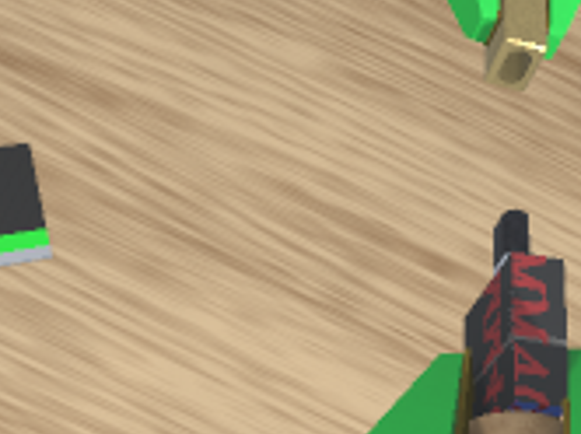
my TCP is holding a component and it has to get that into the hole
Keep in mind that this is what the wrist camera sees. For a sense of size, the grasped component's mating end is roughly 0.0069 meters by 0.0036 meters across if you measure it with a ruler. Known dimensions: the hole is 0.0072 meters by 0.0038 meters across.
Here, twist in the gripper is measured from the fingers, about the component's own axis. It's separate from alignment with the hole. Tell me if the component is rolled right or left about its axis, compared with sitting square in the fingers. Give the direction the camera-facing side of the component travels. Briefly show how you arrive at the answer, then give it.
Across its tip, its midline runs from [498, 219] to [523, 224]
Square in the fingers, that would run from [497, 222] to [524, 221]
So it's rolled about 23° right
So: right

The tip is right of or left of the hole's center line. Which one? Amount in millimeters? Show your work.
Tip at [511, 221], hole at [515, 67]
Gap along the axis ≈ 27.1 mm
Pushed straight in, it lands at [509, 72]
Its miss has a component of 5.5 px left
Scale that way ≈ 6.77 px/mm
Offset = 5.5 / 6.77 = 0.8 mm
So: left, 0.8 mm

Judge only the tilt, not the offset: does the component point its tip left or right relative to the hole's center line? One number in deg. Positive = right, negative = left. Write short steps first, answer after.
Tip at [511, 221]
20 mm back along its center line: [512, 357]
If it were straight, that would be at [512, 353]
The difference has a component of 0.6 px right
At about 8.01 px/mm, that's 0.6 / 8.01 = 0.1 mm
Its tail end leans asin(0.1 / 20) = 0° that way
So: 0

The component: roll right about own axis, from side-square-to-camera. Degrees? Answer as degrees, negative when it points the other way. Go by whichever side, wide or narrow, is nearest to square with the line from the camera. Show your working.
Across its tip, its midline runs from [498, 219] to [523, 224]
Square to the camera, that would run from [497, 221] to [524, 221]
So it's rolled about 20° right
So: 20

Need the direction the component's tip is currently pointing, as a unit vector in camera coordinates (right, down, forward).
[-0.02, -0.87, 0.49]

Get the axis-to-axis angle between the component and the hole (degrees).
4 degrees
